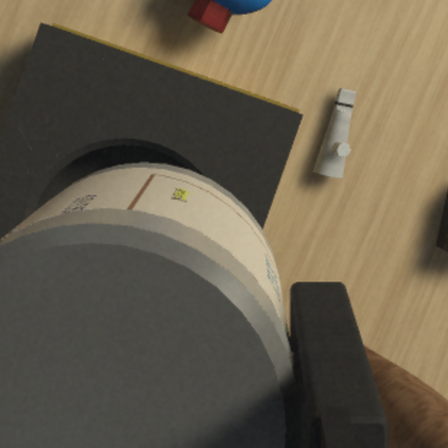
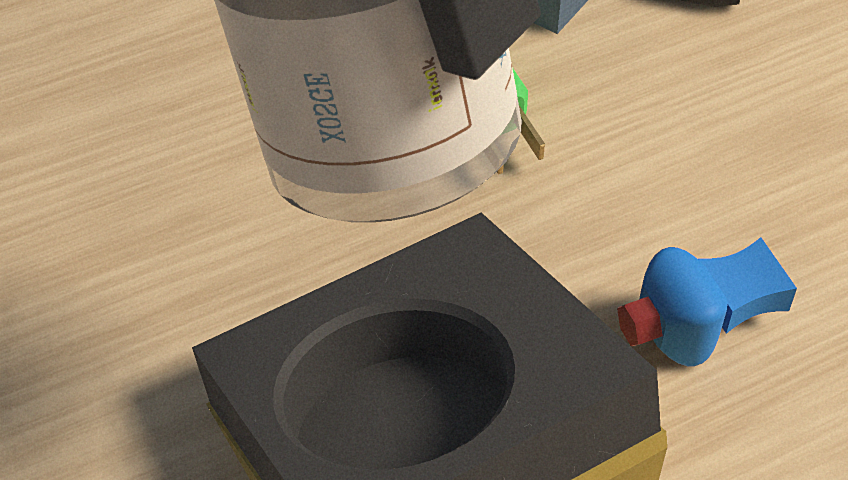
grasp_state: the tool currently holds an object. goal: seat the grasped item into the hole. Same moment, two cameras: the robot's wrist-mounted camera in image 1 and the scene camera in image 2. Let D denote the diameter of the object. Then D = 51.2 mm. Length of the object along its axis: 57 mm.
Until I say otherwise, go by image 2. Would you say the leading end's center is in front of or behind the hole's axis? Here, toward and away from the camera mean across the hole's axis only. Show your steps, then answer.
Image 2: leading end at (395, 148), hole at (393, 378)
Image 1: leading end at (146, 292), hole at (124, 240)
Let g be the gap along the axis, d the offset away from image 2's camera, and s the offset to the right in image 2
s ≈ 10.4 mm
In image 2 it looks 44.6 mm out along the axis: 0.74 g + 0.68 d - 0.01 s = 44.6
In image 1 it looks 8.5 mm across the axis (right is positive): -0.98 d + 0.22 s = 8.5
Solving: g = 66.2 mm, d = -6.3 mm
=> in front
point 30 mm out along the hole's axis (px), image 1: (110, 266)
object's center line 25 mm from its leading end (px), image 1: (129, 339)
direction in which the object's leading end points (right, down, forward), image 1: [-0.01, -0.07, 1.00]
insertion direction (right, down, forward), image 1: [-0.04, -0.03, 1.00]
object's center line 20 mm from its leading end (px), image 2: (374, 63)
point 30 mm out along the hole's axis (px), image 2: (371, 279)
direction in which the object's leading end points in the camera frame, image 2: [0.19, 0.77, 0.61]
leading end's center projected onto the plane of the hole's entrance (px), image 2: (441, 388)
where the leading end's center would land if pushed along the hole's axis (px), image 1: (167, 227)
